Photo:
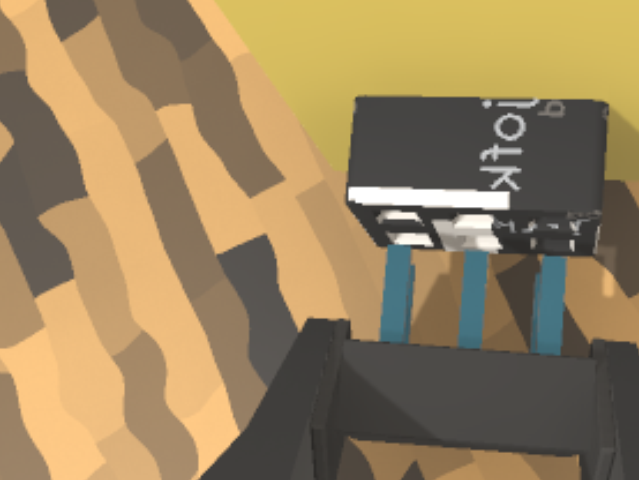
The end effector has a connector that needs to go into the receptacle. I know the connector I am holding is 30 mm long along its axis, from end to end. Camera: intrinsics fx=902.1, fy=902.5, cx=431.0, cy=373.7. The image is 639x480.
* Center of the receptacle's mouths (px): [477, 232]
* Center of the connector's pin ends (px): [476, 262]
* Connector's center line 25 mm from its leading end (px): [463, 416]
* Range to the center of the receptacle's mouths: 14.8 cm
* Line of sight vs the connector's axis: 76 degrees
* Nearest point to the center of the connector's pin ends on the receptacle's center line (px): [475, 261]
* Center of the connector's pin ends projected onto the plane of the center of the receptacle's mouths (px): [478, 234]
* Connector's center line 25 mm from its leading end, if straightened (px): [463, 416]
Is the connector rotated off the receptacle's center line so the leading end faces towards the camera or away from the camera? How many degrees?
0 degrees
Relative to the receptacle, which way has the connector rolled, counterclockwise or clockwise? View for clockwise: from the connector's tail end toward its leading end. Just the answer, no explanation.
Clockwise
